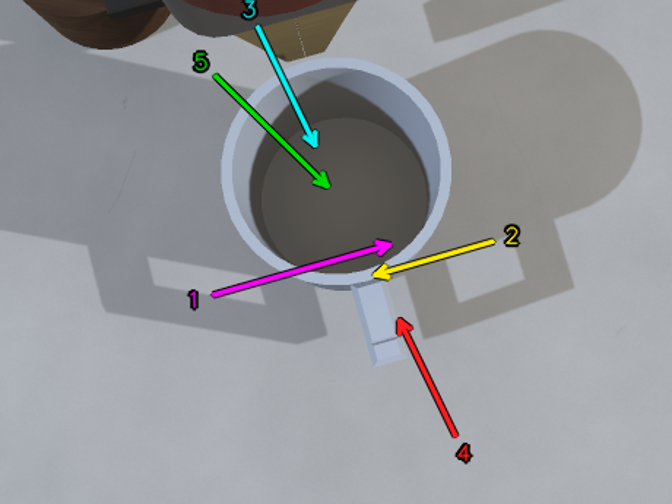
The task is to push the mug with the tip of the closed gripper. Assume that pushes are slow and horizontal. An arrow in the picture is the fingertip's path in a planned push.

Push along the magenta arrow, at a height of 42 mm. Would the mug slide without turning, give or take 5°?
No
